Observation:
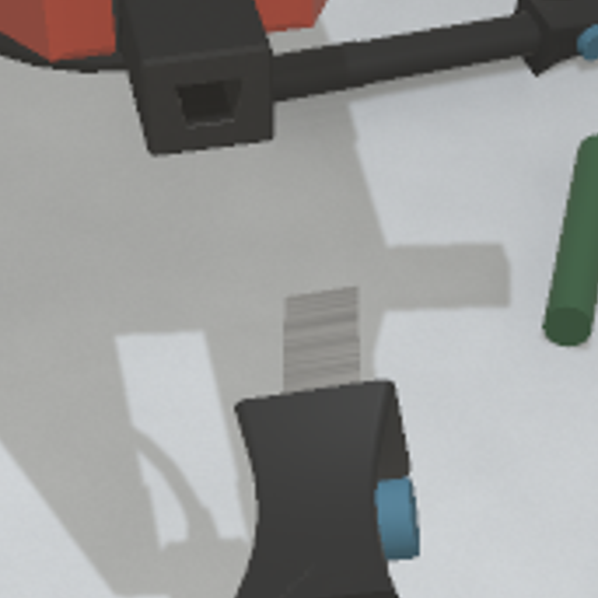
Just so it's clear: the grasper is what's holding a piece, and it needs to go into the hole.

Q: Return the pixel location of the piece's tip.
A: (325, 306)
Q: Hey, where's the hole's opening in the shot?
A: (209, 103)
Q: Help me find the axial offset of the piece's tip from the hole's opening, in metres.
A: 0.0324
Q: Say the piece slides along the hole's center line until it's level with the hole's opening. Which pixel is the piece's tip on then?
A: (253, 95)
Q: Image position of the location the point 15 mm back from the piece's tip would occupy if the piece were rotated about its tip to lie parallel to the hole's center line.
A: (366, 426)
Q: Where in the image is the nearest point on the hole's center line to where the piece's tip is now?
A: (275, 315)
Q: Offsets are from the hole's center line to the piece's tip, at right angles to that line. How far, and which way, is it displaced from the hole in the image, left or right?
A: 3.7 mm right
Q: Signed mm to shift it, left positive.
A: 3.7 mm
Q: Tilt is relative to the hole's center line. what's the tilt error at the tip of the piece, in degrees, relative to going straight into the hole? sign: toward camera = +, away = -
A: +5°
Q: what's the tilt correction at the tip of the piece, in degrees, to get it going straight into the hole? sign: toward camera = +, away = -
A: -5°
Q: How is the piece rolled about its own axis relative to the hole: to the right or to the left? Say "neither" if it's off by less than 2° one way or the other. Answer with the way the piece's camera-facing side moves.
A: left
